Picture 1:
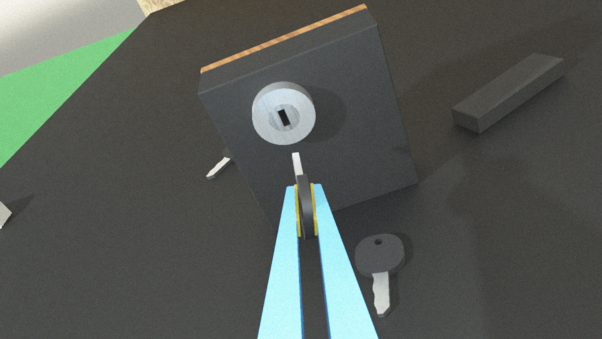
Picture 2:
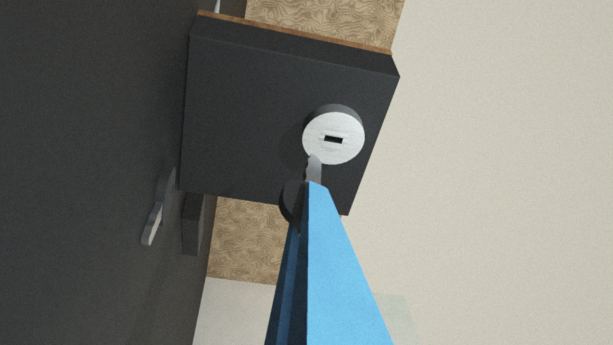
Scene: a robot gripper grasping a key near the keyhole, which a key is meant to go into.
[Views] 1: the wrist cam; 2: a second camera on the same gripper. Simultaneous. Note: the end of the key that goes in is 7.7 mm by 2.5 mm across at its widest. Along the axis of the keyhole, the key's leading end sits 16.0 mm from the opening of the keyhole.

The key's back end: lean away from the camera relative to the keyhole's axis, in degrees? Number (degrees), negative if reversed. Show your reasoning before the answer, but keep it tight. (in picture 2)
If it were straight, the key would be seen about 35° from end-on
It's seen about 35° from end-on
Its back end leans 35 - 35 = 0°
Answer: 0
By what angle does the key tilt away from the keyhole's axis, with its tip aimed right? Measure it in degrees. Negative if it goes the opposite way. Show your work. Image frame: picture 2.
Tip at (312, 156)
10 mm back along its center line: (311, 171)
If it were straight, that would be at (313, 171)
The difference has a component of 1.8 px left
At about 2.53 px/mm, that's 1.8 / 2.53 = 0.7 mm
Its back end leans asin(0.7 / 10) = 4° that way, so its tip points right
Answer: 4
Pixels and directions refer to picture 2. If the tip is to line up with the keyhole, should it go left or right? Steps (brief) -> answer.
Tip at (312, 156), keyhole at (333, 139)
Gap along the axis ≈ 16.0 mm
Pushed straight in, it lands at (311, 135)
Its miss has a component of 22.0 px left
Scale that way ≈ 2.27 px/mm
Offset = 22.0 / 2.27 = 9.7 mm
Answer: Right
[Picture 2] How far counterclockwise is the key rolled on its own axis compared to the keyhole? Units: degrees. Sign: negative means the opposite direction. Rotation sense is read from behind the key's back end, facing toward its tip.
-16
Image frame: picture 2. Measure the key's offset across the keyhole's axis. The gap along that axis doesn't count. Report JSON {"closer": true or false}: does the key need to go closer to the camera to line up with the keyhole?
{"closer": false}
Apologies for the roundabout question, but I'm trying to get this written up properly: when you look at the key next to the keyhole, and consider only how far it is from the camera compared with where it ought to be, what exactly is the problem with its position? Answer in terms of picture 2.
It's too close to the camera
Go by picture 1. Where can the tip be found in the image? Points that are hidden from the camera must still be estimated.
(295, 155)
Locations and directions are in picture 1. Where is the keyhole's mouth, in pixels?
(284, 117)
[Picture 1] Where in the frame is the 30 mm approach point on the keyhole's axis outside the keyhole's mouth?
(288, 155)
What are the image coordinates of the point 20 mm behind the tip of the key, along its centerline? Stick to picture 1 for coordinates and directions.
(301, 186)
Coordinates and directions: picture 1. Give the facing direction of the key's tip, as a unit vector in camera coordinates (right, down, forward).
[-0.13, -0.62, 0.78]
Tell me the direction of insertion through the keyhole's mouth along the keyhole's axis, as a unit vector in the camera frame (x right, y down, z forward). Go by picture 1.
[-0.09, -0.57, 0.82]
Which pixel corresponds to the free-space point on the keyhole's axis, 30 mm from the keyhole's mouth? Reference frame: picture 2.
(338, 181)
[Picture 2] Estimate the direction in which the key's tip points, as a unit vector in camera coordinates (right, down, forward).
[0.05, -0.60, 0.80]
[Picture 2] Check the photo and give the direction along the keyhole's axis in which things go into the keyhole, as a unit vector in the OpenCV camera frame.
[-0.02, -0.61, 0.79]
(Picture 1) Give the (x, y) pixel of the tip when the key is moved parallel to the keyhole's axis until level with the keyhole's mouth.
(292, 136)
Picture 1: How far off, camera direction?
9.9 mm too far from the camera.
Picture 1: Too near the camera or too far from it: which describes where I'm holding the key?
Too far from it.
